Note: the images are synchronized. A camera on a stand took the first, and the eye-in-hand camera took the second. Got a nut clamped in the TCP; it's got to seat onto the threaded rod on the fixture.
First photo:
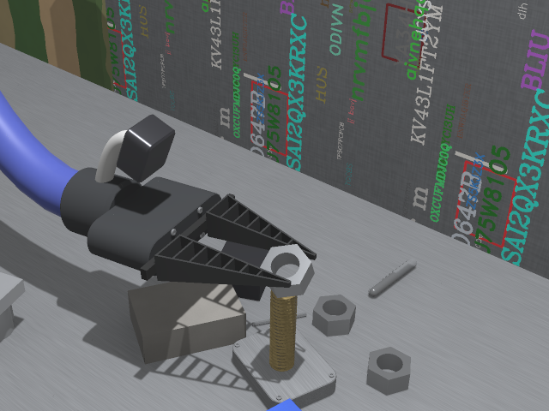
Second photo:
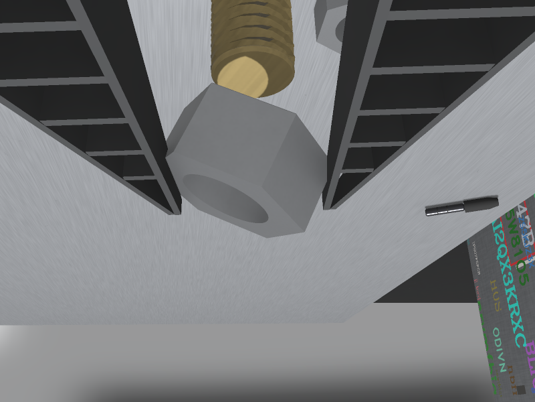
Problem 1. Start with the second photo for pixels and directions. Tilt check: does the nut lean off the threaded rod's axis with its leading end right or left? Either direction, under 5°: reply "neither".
right
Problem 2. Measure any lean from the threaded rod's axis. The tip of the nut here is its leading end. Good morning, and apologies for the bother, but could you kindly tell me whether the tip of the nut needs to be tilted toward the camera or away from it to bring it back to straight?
Away
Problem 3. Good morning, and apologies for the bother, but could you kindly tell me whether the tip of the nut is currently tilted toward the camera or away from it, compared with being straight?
Toward
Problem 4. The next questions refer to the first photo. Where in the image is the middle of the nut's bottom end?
[289, 276]
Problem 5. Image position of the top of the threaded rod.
[284, 290]
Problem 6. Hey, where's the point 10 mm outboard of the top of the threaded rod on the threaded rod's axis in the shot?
[284, 279]
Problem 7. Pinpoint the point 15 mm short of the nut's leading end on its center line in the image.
[285, 266]
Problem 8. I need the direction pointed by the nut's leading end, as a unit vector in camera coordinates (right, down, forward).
[0.18, 0.53, 0.83]
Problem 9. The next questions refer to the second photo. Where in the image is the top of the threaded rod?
[253, 76]
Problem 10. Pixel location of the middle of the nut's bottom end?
[257, 135]
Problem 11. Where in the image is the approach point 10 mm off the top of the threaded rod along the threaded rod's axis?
[254, 114]
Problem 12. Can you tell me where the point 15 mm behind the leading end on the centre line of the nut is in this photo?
[229, 191]
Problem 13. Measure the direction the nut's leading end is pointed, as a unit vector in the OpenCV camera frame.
[0.40, -0.86, 0.32]
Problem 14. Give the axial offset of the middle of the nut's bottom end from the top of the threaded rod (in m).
0.013 m
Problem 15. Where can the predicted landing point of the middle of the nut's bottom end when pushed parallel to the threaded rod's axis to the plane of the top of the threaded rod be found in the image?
[256, 84]
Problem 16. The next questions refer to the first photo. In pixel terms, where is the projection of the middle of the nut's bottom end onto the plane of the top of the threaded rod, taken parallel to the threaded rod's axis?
[288, 291]
